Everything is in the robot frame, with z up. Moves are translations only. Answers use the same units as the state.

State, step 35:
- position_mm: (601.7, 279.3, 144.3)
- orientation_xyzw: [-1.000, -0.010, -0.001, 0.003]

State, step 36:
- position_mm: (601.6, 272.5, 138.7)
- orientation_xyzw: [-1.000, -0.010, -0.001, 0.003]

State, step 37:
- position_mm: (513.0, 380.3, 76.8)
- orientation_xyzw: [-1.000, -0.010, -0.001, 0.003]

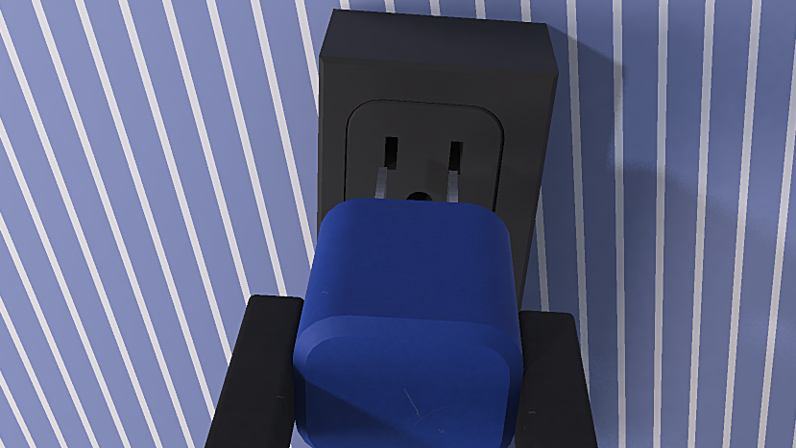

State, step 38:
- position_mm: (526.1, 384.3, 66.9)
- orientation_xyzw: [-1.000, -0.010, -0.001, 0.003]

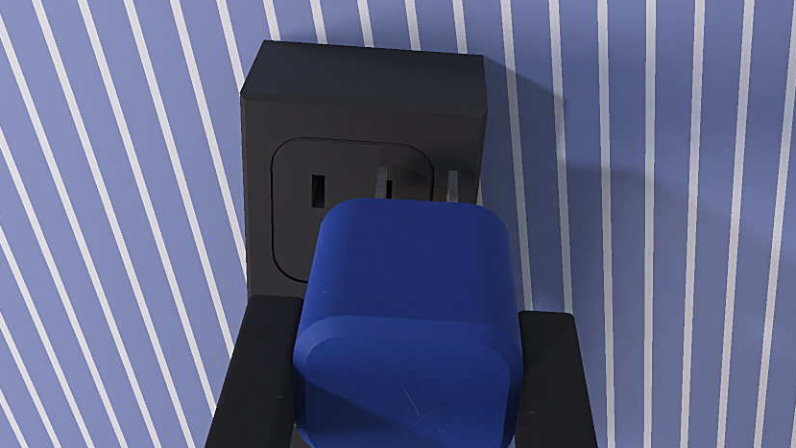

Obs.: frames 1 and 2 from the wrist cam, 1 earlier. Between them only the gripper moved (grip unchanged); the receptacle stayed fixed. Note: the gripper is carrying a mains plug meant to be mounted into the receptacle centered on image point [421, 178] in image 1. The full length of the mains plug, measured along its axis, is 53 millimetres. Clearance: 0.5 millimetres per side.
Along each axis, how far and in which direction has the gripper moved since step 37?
(13.1, 4.0, -9.9)
